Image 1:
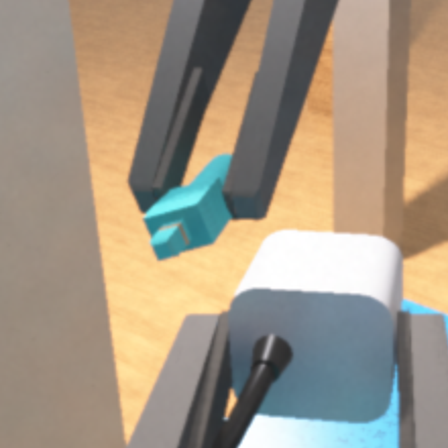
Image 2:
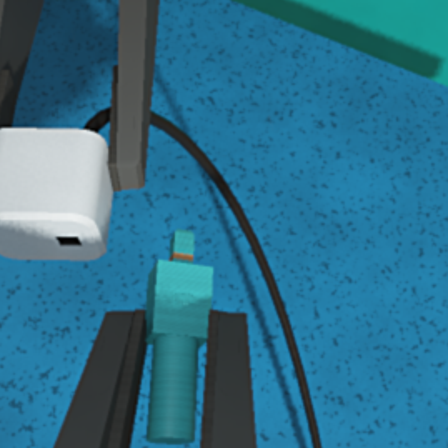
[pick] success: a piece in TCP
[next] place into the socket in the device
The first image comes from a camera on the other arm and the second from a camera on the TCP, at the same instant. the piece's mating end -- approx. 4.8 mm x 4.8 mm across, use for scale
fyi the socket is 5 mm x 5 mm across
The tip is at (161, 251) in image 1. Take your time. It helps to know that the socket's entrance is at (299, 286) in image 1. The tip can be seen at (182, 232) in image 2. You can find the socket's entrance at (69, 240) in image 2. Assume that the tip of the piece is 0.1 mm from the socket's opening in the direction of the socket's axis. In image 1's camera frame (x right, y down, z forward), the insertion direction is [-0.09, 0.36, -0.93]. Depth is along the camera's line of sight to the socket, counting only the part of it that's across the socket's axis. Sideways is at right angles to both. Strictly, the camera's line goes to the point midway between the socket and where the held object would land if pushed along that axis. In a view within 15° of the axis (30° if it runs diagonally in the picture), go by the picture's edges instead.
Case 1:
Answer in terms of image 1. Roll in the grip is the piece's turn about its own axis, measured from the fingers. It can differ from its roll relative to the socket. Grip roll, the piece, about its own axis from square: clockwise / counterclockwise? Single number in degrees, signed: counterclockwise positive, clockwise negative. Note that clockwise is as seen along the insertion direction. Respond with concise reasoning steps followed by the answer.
Across its tip, its midline runs from (158, 243) to (165, 258)
Square in the fingers, that would run from (161, 243) to (162, 259)
So it's rolled about 19° clockwise
=> -19
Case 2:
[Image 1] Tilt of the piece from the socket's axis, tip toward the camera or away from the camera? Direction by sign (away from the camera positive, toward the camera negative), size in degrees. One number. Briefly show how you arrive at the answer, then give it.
Tip at (161, 251)
30 mm back along its center line: (205, 197)
If it were straight, that would be at (205, 197)
The difference has a component of 0.0 px toward the camera
At about 3.73 px/mm, that's 0.0 / 3.73 = 0.0 mm
Its back end leans asin(0.0 / 30) = 0° that way
=> 0
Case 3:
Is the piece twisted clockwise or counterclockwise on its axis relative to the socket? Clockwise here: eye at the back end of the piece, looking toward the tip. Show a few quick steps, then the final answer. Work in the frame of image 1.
Across its tip, its midline runs from (158, 243) to (165, 258)
Matched to the socket, that would run from (161, 243) to (162, 259)
So it's rolled about 19° clockwise
=> Clockwise
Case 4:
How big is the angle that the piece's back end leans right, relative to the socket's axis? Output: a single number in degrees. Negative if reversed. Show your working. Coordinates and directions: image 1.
Tip at (161, 251)
30 mm back along its center line: (205, 197)
If it were straight, that would be at (205, 197)
The difference has a component of 0.0 px left
At about 4.24 px/mm, that's 0.0 / 4.24 = 0.0 mm
Its back end leans asin(0.0 / 30) = 0° that way
=> 0
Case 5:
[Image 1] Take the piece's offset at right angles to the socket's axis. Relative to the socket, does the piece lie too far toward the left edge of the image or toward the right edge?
It lies too far toward the left edge.
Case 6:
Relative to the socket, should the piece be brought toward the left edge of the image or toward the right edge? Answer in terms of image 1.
It should be brought toward the right edge.
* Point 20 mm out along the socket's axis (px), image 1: (316, 245)
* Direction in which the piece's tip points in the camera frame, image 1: [-0.09, 0.36, -0.93]
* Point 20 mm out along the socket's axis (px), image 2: (57, 318)
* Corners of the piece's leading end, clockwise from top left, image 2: (177, 228), (191, 230), (187, 236), (173, 234)
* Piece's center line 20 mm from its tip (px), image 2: (177, 312)
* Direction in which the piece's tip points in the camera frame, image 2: [0.00, -0.88, 0.47]
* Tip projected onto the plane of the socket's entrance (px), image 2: (182, 232)
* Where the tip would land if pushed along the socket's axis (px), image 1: (161, 251)
